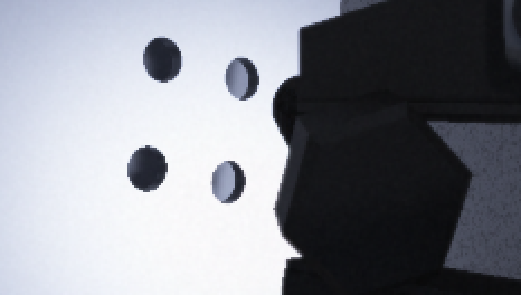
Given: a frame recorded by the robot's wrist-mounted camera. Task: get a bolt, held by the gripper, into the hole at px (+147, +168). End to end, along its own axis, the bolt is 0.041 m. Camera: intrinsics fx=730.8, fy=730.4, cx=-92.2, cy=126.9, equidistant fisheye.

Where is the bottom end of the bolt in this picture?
(302, 106)
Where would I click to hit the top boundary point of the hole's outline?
(148, 145)
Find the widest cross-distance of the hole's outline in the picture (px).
46 px
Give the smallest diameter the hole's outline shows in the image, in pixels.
40 px
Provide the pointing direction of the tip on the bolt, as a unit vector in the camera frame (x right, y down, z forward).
[0.38, -0.19, 0.90]
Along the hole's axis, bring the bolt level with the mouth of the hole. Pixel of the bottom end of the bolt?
(103, 114)
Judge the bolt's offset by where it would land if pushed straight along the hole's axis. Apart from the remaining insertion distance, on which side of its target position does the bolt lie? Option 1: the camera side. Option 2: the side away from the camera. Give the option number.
1
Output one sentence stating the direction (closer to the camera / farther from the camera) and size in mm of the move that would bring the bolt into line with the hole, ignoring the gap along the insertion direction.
Move it 10 mm farther from the camera.
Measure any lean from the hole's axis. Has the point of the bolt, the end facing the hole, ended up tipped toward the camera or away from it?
Away from it
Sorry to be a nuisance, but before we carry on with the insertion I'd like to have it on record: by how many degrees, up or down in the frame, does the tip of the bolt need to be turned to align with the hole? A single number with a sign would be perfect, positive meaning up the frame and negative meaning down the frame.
-12°
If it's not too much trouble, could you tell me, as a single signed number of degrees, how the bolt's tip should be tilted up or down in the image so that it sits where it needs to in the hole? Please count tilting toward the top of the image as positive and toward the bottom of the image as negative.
-12°
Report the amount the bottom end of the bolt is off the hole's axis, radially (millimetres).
14 mm
